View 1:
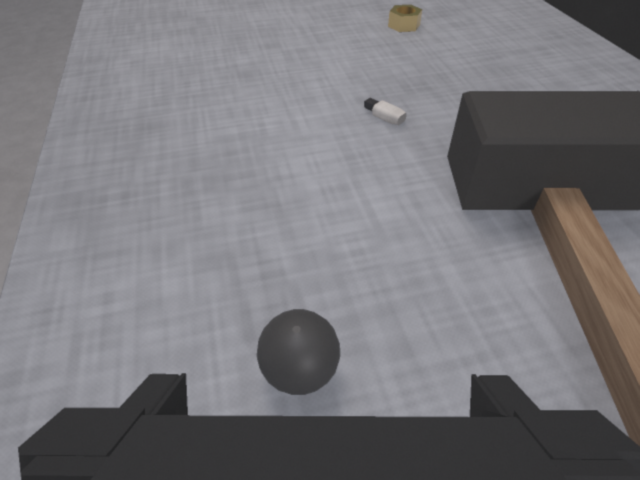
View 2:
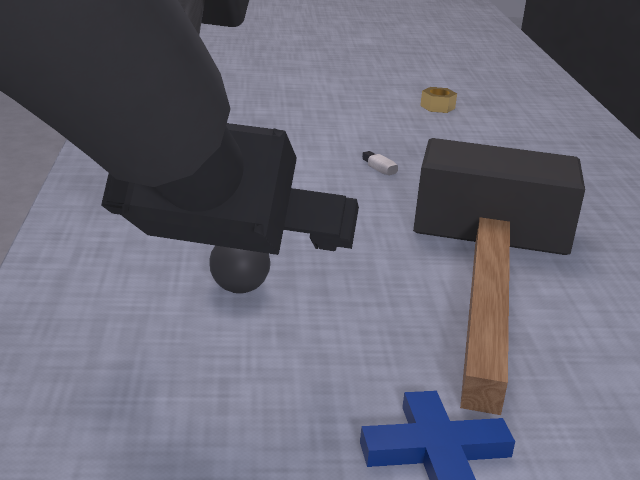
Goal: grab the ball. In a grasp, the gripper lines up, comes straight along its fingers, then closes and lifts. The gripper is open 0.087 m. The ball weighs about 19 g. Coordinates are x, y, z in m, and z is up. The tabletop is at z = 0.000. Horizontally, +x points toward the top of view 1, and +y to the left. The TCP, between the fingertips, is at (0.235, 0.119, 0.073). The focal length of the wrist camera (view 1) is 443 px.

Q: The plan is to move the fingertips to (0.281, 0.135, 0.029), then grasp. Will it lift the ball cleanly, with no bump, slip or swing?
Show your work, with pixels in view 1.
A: Open fingertips: (196, 341) and (387, 341)
Their height above the table: 0.029 m
Way in: clear.
The fingers overlap it by 0.014 m from their tips.
Width at the pads: 0.035 m
Once gripped, the pads press on it about 25° from head-on.
Weight: about 19 g
Center of mass: (298, 351)
The pads can hold that.
Answer: Yes
